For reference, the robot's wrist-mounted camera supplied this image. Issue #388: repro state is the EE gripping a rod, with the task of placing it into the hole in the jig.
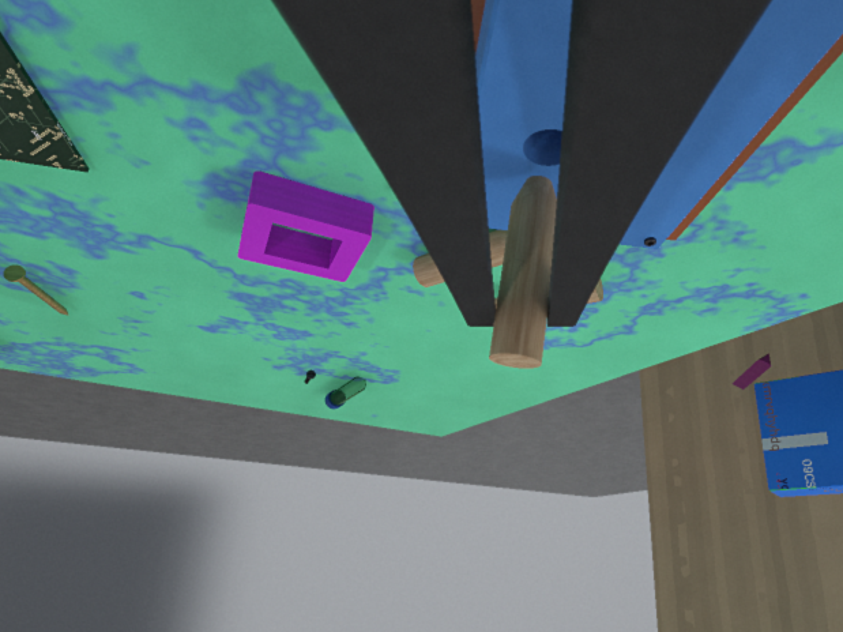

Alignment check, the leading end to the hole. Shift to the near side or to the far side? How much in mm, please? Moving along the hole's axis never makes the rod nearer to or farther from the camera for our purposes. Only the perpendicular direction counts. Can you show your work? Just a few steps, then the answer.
Leading end at [539, 183], hole at [549, 148]
Gap along the axis ≈ 4.7 mm
Pushed straight in, it lands at [538, 168]
Its miss has a component of 19.7 px to the far side
Scale that way ≈ 2.56 px/mm
Offset = 19.7 / 2.56 = 7.7 mm
So: 7.7 mm to the near side
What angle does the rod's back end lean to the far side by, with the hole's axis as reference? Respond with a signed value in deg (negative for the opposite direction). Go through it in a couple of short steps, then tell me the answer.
Leading end at [539, 183]
30 mm back along its center line: [524, 288]
If it were straight, that would be at [540, 284]
The difference has a component of 4.6 px to the far side
At about 1.85 px/mm, that's 4.6 / 1.85 = 2.5 mm
Its back end leans asin(2.5 / 30) = 5° that way, so its leading end points to the near side
So: 5
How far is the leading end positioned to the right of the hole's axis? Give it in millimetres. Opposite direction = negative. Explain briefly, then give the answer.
Leading end at [539, 183], hole at [549, 148]
Gap along the axis ≈ 4.7 mm
Pushed straight in, it lands at [538, 168]
Its miss has a component of 11.0 px left
Scale that way ≈ 3.83 px/mm
Offset = 11.0 / 3.83 = 2.9 mm
So: -2.9
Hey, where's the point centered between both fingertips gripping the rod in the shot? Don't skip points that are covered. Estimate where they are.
[521, 319]
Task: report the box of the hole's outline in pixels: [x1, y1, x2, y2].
[523, 129, 576, 165]
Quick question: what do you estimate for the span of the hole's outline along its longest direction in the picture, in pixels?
53
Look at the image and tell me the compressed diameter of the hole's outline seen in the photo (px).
36
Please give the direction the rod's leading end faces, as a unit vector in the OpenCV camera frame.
[0.13, -0.96, 0.25]
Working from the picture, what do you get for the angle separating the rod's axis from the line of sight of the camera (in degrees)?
58
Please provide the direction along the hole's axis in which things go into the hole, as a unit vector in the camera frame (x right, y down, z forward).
[0.00, -0.94, 0.33]
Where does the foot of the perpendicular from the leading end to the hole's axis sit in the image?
[549, 163]
